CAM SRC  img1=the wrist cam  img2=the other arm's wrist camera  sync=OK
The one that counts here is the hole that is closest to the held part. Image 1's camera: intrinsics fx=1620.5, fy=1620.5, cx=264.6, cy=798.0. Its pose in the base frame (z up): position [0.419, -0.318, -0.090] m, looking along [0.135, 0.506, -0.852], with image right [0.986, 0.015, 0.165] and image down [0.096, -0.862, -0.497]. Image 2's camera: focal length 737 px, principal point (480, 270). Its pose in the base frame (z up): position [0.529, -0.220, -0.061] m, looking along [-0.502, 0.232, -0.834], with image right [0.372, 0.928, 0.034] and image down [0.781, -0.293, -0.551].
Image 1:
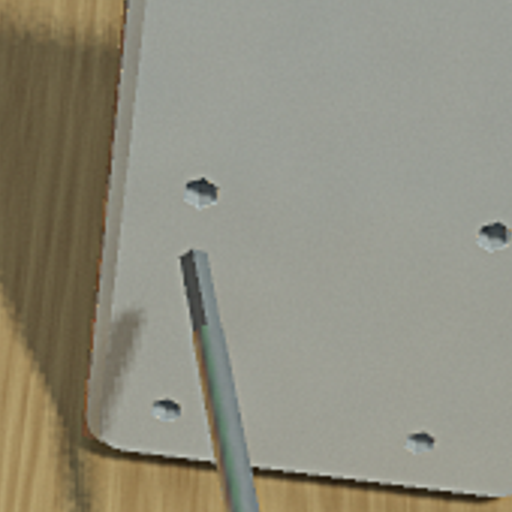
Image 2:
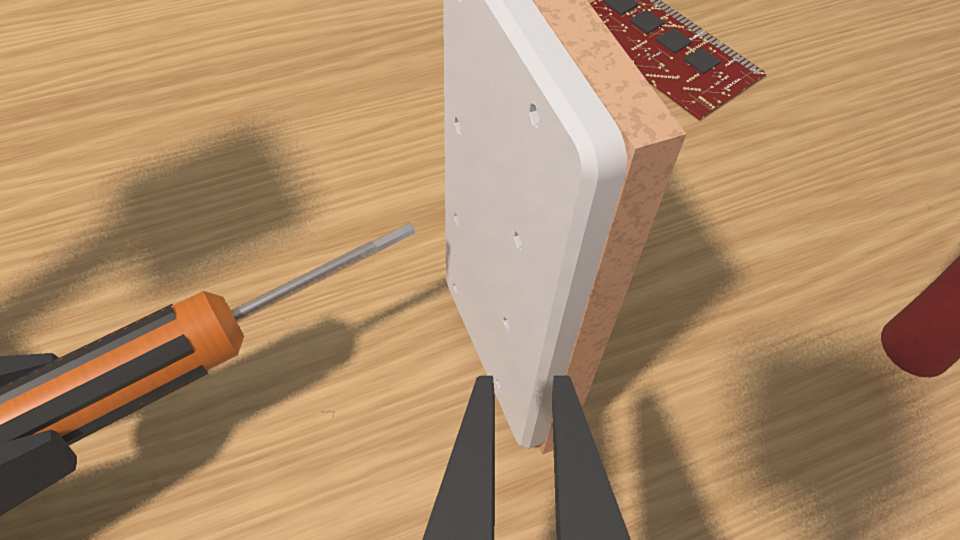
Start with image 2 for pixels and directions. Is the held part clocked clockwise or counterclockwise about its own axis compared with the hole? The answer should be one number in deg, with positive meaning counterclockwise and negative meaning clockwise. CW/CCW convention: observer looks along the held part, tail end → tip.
12

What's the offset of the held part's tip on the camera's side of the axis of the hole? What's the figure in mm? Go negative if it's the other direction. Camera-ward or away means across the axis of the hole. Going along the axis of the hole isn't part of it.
0.6

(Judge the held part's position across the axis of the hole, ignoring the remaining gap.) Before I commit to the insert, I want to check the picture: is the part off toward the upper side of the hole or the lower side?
It's off toward the upper side in the picture.

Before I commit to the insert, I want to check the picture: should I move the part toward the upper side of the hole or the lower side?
Move it toward the lower side in the picture.

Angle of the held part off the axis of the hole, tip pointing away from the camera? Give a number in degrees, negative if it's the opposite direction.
5

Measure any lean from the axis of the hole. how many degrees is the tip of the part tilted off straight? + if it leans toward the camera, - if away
-5°

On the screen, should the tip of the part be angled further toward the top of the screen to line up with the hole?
No
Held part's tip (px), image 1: (193, 259)
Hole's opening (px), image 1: (201, 193)
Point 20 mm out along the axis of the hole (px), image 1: (193, 334)
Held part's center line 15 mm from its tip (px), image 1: (216, 376)
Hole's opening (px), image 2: (456, 219)
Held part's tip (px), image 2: (412, 227)
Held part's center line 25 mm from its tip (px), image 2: (315, 275)
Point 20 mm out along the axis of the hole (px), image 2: (376, 242)
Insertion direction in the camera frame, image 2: [0.93, -0.29, 0.23]
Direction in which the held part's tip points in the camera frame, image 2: [0.84, -0.45, 0.29]
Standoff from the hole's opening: 10.9 mm
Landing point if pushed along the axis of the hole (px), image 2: (455, 215)
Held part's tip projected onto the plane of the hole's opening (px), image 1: (197, 184)
